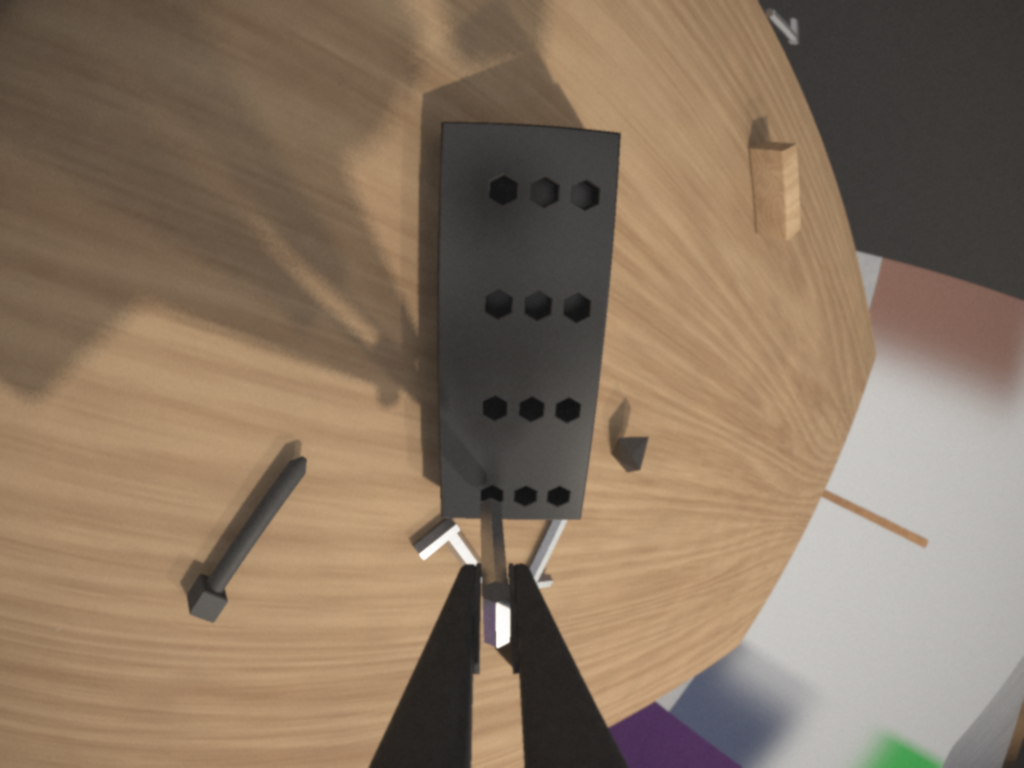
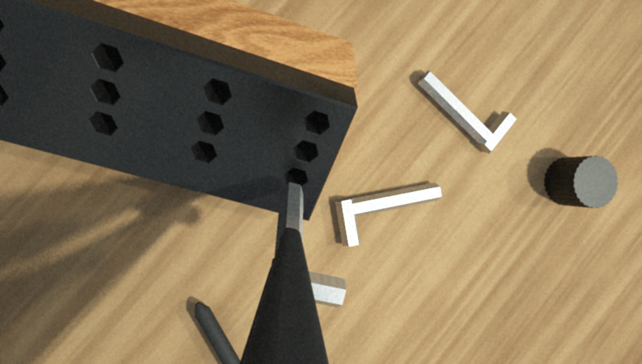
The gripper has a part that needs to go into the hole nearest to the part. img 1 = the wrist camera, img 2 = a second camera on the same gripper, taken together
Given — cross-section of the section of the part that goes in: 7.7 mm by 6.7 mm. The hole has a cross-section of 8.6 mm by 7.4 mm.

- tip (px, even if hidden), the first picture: (490, 506)
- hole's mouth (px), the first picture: (491, 495)
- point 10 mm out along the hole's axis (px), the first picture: (491, 513)
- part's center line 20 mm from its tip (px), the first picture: (492, 547)
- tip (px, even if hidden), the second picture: (292, 190)
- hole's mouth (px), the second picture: (295, 178)
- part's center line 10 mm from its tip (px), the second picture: (291, 208)
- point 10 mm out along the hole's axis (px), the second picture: (294, 195)
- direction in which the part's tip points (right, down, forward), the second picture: [-0.03, -0.54, 0.84]
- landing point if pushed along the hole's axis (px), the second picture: (293, 178)
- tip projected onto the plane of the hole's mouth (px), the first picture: (490, 493)
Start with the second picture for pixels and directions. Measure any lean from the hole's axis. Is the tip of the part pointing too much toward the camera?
No
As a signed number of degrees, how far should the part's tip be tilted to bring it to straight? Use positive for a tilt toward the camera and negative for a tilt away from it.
+2°
